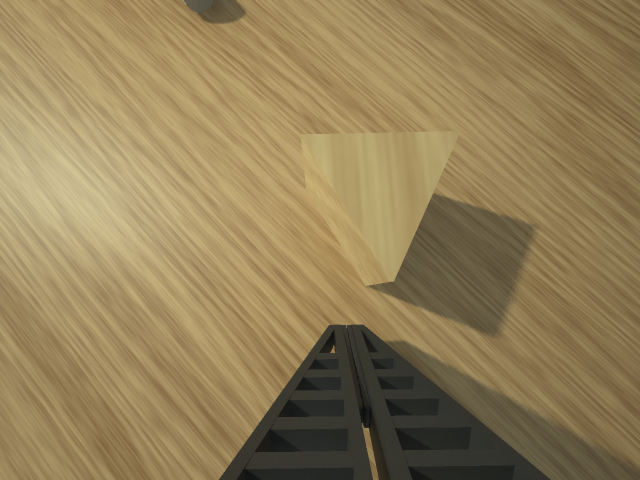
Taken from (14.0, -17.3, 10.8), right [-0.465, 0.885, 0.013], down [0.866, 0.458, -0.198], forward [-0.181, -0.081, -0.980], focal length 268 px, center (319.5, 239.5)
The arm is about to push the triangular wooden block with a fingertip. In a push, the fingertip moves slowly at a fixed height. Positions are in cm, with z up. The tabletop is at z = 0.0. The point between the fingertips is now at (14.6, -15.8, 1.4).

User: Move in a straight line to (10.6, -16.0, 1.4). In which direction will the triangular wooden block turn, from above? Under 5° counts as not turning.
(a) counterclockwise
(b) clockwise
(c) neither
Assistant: a

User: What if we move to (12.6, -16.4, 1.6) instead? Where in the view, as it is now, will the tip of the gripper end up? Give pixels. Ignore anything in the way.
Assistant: (356, 269)

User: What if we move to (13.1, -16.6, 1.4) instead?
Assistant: (345, 279)
